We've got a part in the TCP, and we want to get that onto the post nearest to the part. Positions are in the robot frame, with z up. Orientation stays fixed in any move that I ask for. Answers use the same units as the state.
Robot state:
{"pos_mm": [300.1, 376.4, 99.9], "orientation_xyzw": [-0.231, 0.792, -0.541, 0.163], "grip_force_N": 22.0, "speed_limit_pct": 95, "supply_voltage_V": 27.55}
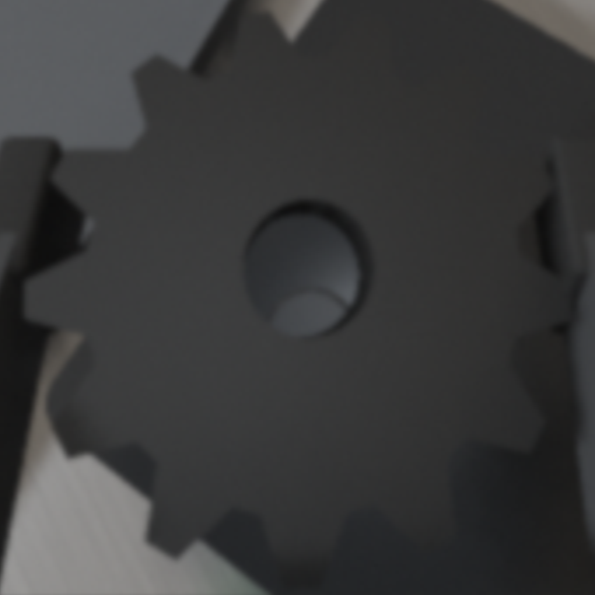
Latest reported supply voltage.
27.55 V
